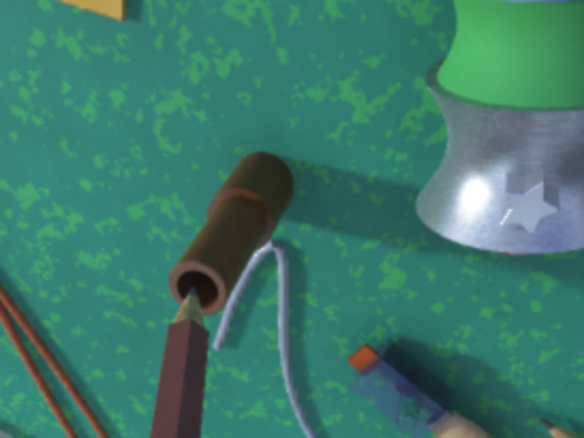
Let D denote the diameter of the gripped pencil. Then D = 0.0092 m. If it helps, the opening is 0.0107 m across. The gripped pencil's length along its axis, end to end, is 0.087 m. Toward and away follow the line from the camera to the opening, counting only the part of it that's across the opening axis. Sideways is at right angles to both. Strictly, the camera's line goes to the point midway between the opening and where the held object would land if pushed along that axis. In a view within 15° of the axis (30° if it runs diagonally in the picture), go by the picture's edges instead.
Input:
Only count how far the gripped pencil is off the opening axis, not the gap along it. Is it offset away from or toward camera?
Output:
Toward

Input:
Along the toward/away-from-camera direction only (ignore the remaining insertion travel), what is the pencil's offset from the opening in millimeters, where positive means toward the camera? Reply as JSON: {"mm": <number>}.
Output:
{"mm": 11}

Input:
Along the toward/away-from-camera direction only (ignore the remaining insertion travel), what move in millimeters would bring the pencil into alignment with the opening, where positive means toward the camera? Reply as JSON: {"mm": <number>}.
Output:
{"mm": -11}

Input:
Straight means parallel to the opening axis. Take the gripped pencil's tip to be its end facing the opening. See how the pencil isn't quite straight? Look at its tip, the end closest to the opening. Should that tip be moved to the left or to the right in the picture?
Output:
Right

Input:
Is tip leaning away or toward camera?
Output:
away

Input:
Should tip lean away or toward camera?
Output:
toward
